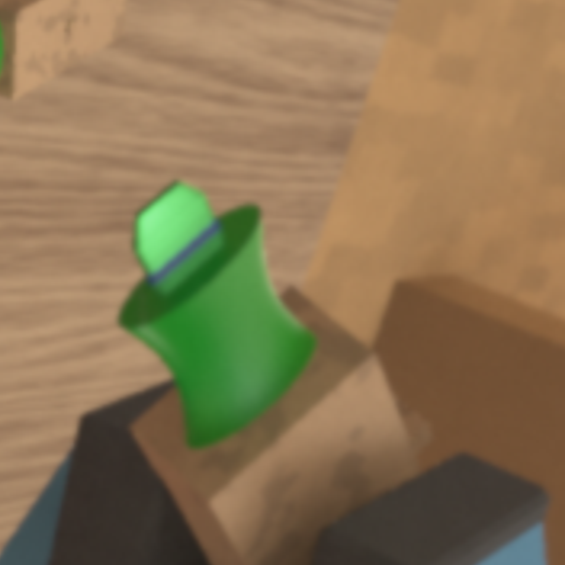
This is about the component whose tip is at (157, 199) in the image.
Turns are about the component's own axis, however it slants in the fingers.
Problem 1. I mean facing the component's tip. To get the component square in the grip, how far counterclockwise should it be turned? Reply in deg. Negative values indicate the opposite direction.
+17
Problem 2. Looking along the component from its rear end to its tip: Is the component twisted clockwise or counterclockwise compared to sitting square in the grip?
Counterclockwise
